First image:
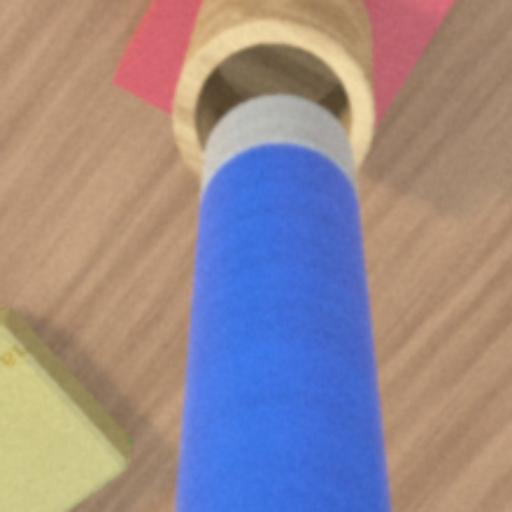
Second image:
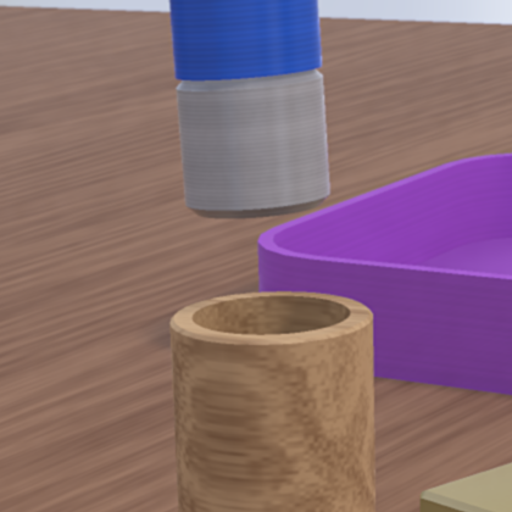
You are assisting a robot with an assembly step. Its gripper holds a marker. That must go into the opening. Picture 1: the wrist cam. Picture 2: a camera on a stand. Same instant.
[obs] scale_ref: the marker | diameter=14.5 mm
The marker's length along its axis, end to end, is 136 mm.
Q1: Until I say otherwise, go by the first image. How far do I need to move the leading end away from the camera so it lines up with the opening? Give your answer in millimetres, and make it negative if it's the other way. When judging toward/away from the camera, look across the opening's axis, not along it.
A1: -0.9
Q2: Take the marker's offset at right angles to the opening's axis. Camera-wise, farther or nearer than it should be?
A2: Farther
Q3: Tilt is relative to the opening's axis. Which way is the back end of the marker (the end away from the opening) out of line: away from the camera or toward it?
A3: Away from the camera
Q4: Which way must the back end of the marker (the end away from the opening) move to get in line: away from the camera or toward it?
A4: Toward it
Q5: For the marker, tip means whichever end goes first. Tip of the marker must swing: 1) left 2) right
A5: 2
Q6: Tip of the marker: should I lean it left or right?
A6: Right.
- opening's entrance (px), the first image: (273, 119)
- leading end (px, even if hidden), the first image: (278, 162)
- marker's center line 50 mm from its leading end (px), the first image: (281, 412)
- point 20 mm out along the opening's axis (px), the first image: (265, 183)
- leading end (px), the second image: (258, 208)
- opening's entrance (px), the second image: (271, 314)
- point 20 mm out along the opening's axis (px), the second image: (265, 117)
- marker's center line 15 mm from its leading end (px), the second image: (247, 57)
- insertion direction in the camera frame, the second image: [0.05, 0.95, 0.31]
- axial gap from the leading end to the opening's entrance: 10.8 mm
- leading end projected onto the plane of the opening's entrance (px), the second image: (261, 312)
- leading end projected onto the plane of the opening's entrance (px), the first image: (282, 128)
